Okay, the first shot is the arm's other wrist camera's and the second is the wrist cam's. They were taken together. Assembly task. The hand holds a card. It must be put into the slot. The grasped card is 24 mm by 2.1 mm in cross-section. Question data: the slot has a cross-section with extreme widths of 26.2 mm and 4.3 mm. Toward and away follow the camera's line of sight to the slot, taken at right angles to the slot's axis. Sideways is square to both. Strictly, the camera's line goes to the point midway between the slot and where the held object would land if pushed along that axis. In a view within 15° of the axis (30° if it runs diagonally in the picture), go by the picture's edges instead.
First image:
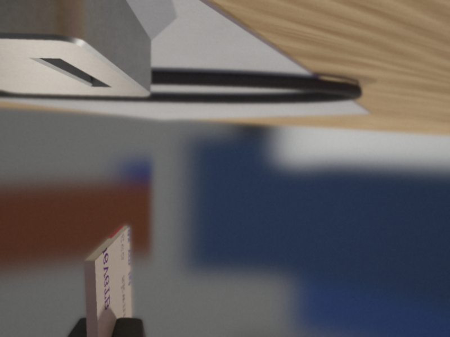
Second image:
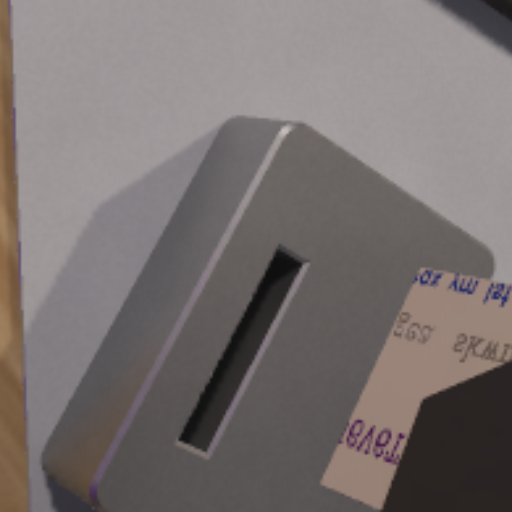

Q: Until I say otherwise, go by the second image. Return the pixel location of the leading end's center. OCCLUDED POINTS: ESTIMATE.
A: [377, 376]

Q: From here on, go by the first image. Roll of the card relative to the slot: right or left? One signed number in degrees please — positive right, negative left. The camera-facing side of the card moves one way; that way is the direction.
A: 0.0

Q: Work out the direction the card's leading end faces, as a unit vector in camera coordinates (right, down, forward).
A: [0.00, -1.00, -0.10]

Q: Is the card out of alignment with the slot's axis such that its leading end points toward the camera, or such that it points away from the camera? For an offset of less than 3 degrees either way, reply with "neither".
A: neither

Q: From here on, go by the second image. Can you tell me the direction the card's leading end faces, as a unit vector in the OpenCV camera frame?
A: [-0.65, -0.02, 0.76]

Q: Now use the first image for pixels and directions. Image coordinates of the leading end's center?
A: [110, 239]

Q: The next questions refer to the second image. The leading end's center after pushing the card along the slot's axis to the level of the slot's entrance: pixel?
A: [213, 317]

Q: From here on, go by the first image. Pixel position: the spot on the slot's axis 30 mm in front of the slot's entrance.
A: [79, 214]

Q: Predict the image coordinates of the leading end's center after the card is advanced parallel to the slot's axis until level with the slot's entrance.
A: [110, 78]

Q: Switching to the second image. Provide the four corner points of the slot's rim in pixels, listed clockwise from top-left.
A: [280, 249], [305, 264], [207, 454], [180, 441]

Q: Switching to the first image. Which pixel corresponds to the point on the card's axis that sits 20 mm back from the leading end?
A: [113, 323]

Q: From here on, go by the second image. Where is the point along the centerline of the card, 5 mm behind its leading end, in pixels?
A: [405, 384]

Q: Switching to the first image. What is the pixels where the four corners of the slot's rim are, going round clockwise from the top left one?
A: [33, 58], [58, 59], [109, 87], [92, 86]

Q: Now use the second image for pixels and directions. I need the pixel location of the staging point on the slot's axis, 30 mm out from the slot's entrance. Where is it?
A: [379, 401]

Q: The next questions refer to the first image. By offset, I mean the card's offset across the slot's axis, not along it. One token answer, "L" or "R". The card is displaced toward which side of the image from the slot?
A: R

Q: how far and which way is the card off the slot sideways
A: 6.3 mm right

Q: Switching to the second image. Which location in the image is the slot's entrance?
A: [244, 350]

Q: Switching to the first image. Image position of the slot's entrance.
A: [78, 75]

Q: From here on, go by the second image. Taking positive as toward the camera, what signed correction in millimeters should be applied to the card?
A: -5.9 mm

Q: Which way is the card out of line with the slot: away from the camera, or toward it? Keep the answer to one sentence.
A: It is out of line toward the camera.
